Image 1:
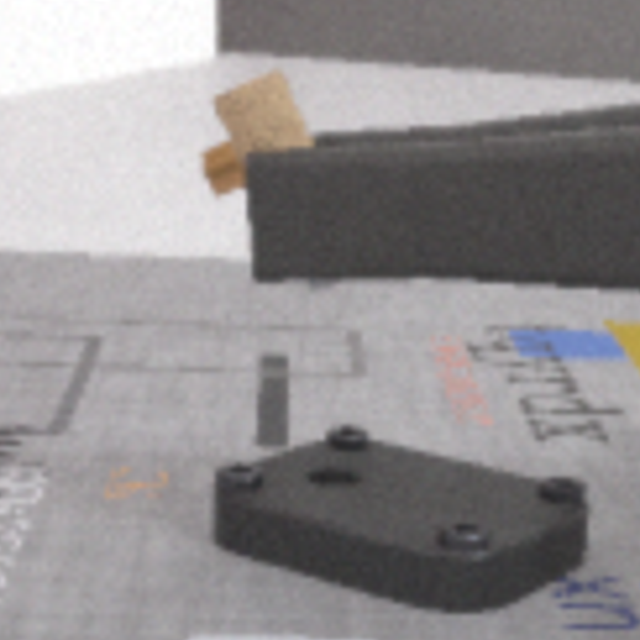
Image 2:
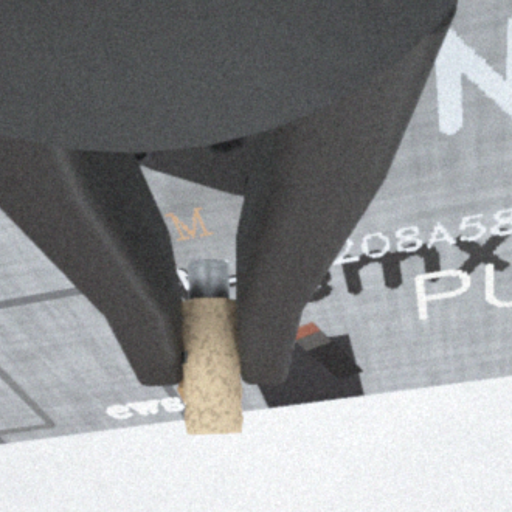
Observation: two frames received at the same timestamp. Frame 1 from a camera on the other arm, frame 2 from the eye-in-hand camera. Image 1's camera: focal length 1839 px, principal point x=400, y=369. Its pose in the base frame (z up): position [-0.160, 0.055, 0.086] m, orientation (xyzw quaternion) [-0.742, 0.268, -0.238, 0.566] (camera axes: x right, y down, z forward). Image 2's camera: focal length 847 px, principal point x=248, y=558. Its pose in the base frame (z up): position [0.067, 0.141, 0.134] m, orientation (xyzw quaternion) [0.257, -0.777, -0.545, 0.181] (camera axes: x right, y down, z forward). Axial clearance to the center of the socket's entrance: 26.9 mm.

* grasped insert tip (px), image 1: x=333, y=282
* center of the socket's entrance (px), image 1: x=333, y=477
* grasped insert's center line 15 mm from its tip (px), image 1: x=289, y=181
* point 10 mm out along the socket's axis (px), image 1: x=336, y=407
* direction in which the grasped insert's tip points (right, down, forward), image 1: [0.40, 0.90, 0.17]
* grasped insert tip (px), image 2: x=208, y=263
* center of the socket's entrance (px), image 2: x=223, y=136
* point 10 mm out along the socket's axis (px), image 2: x=222, y=179
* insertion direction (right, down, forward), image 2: [0.00, -0.94, 0.34]
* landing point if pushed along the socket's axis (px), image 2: x=210, y=144
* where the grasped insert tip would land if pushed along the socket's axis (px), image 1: x=326, y=470

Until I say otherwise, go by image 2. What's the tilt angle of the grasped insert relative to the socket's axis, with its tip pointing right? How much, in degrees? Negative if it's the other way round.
-3

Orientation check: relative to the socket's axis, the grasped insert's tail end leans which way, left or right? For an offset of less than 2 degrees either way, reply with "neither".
right

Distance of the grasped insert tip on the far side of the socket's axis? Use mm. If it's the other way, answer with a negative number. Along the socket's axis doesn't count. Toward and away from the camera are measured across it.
2

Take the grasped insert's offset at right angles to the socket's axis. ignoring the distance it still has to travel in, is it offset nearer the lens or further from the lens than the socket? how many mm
further from the lens, 2 mm

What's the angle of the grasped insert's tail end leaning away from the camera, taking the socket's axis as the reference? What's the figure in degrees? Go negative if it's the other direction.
26

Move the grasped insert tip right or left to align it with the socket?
right
